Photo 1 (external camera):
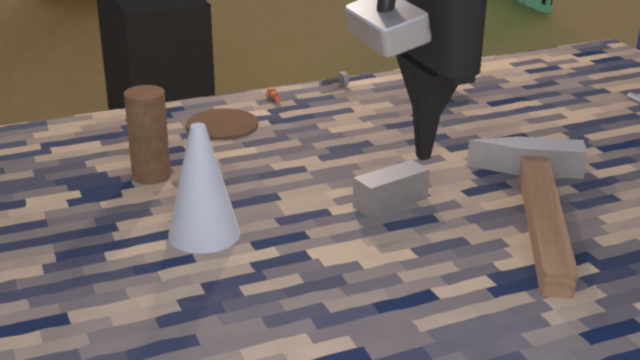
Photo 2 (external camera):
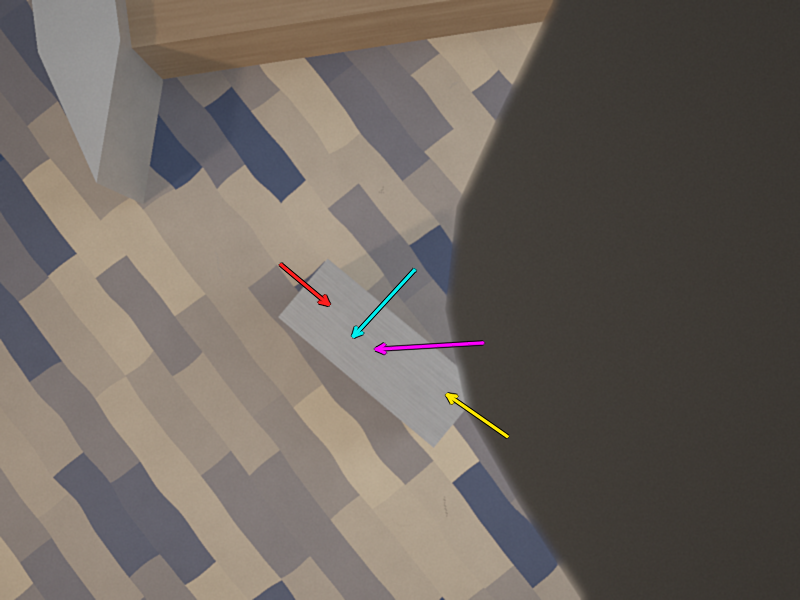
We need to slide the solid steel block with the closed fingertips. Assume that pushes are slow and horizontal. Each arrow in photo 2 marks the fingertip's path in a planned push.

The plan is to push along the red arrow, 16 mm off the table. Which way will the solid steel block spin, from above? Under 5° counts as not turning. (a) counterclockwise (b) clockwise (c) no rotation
c
